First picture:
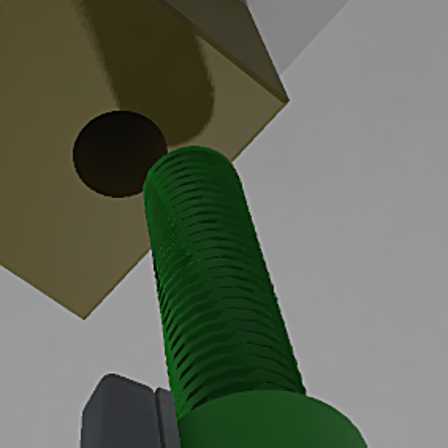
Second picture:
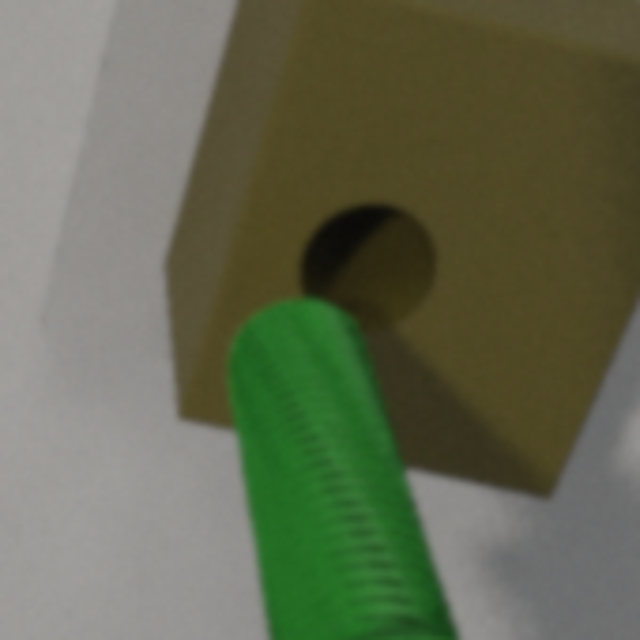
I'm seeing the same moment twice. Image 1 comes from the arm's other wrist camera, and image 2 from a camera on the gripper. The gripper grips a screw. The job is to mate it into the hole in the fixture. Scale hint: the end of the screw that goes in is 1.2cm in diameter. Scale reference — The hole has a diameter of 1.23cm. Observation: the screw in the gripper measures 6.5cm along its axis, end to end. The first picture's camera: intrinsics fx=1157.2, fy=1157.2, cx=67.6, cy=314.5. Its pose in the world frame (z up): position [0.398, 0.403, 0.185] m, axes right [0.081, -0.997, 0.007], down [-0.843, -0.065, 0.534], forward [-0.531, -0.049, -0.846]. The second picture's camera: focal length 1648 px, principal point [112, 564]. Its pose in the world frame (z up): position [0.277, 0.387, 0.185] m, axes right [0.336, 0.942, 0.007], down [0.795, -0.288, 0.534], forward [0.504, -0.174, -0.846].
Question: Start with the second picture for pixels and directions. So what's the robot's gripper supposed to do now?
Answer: Move the screw 8.1 mm right and 1.2 mm closer to the camera. Then guide it straight in.
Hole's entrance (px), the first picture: [120, 155]
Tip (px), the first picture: [191, 188]
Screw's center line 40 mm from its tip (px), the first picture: [234, 381]
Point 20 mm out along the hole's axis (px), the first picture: [128, 227]
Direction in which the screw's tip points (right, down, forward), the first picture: [-0.01, -0.53, 0.85]
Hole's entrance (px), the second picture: [367, 269]
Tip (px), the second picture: [296, 361]
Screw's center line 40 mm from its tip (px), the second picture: [359, 631]
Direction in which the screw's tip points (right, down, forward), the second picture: [-0.01, -0.53, 0.85]
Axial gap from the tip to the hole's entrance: 10.9 mm
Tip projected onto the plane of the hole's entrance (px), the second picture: [283, 309]
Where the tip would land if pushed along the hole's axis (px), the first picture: [183, 151]
